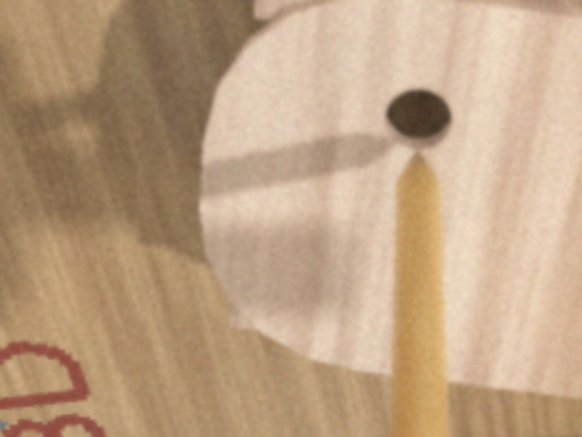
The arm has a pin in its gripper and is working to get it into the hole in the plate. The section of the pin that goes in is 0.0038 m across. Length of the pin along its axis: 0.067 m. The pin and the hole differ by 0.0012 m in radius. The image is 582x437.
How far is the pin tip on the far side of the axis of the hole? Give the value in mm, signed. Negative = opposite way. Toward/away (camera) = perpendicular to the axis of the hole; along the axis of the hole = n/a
+1.9
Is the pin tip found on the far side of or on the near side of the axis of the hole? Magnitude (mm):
far side, 1.9 mm
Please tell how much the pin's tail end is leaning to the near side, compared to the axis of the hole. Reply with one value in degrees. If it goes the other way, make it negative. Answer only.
-1
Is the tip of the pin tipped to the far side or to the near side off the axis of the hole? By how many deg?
near side, 1 deg
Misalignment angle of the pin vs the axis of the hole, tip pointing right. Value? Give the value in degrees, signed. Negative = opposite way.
-1
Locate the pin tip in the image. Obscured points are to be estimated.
(417, 154)
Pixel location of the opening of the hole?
(418, 119)
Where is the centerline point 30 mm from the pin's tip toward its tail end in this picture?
(419, 359)
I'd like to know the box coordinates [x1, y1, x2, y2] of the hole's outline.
[384, 88, 452, 149]
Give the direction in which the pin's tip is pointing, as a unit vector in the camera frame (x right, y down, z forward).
[0.00, -0.54, 0.84]
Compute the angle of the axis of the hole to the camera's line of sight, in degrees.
26 deg
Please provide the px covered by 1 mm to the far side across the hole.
9.9
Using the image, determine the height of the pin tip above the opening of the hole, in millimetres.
3.1 mm
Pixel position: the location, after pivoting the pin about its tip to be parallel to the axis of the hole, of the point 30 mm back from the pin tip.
(410, 356)
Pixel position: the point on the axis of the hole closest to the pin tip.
(417, 135)
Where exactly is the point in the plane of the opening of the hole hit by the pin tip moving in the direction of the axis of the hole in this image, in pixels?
(418, 137)
